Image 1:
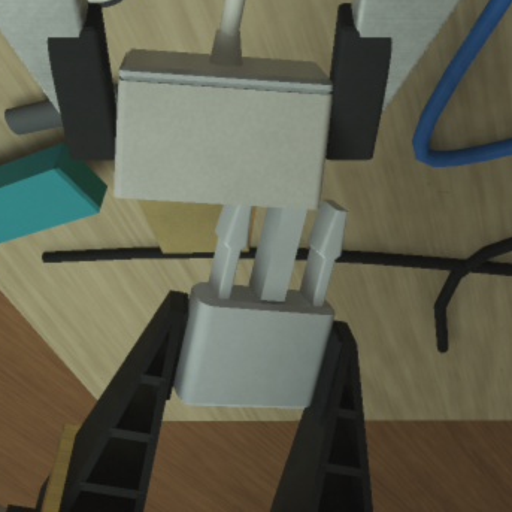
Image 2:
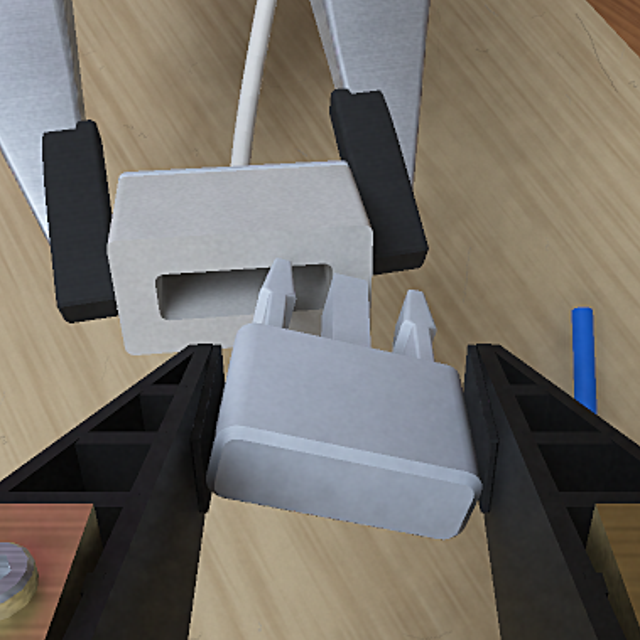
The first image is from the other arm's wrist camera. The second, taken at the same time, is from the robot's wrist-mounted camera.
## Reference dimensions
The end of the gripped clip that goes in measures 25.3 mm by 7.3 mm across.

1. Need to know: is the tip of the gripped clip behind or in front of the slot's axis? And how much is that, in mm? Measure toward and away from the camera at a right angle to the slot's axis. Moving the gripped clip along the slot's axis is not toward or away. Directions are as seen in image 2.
2 mm behind

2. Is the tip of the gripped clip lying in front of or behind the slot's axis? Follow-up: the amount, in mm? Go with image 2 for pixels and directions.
2 mm behind

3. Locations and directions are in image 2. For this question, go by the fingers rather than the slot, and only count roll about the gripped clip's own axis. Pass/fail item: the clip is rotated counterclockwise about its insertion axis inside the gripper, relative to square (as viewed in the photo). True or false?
False

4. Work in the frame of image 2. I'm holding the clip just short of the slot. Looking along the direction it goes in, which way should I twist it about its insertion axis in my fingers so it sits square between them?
Counterclockwise

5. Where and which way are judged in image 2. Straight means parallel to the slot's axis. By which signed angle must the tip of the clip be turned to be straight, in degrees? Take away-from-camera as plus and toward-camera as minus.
-4°

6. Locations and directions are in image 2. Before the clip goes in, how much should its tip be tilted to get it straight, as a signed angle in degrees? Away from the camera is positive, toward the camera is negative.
-4°

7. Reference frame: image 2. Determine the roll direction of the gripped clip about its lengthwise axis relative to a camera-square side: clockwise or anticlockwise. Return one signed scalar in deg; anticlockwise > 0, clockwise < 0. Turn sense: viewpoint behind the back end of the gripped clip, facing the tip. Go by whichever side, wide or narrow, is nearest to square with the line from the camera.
-15

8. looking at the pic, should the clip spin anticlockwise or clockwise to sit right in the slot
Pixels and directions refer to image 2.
anticlockwise

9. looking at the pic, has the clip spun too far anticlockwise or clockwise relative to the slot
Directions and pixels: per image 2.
clockwise

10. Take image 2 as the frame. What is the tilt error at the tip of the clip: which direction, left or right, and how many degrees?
Right, 8°

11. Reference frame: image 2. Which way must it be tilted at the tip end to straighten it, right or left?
left

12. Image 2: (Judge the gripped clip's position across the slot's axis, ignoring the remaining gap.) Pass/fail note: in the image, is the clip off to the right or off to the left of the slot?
Off to the right
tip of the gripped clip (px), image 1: (289, 199)
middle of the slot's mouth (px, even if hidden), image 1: (216, 186)
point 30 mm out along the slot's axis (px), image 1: (204, 327)
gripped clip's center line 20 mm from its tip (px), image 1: (266, 293)
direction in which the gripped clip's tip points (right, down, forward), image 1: [0.22, -0.95, -0.21]
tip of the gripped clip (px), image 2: (344, 296)
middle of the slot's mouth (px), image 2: (246, 292)
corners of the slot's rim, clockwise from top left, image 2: (153, 275), (332, 263), (333, 308), (160, 321)
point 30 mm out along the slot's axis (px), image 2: (258, 423)
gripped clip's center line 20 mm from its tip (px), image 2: (344, 371)
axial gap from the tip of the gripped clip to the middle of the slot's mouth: 2 mm
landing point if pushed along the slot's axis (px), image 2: (342, 289)
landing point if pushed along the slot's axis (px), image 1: (290, 190)
